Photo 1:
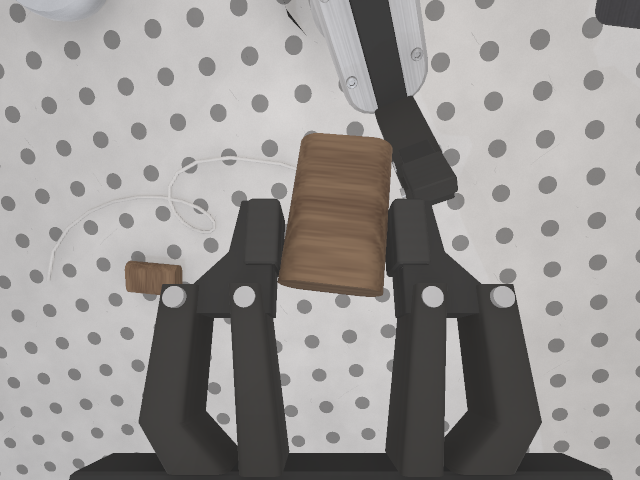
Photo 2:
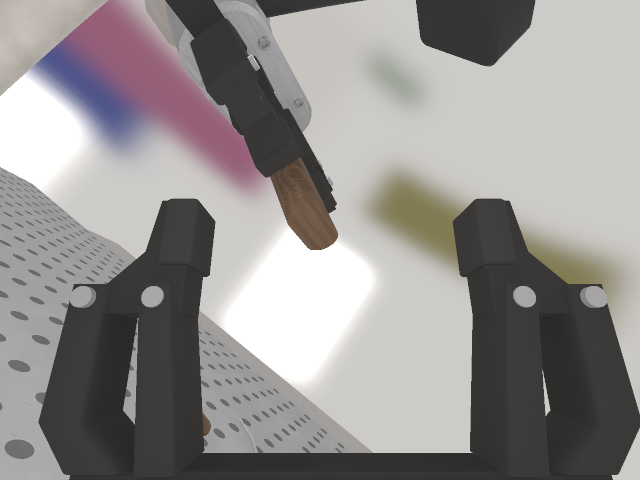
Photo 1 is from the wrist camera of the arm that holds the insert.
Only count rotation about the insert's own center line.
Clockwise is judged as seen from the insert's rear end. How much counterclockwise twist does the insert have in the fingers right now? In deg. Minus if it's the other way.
+3

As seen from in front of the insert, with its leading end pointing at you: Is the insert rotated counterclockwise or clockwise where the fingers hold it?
clockwise
